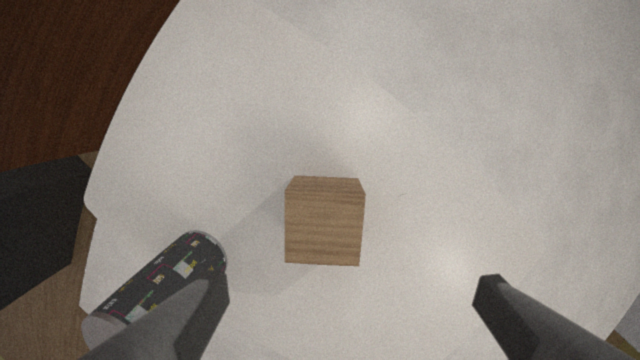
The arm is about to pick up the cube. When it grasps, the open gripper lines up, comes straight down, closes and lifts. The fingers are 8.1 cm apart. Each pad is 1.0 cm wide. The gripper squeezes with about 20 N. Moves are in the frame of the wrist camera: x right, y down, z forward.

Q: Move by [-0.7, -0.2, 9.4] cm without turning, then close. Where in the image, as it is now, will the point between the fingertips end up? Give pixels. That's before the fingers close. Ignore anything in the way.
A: [326, 234]

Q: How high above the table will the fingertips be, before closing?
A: 5.4 cm

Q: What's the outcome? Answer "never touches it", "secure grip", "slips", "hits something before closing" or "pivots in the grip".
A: never touches it
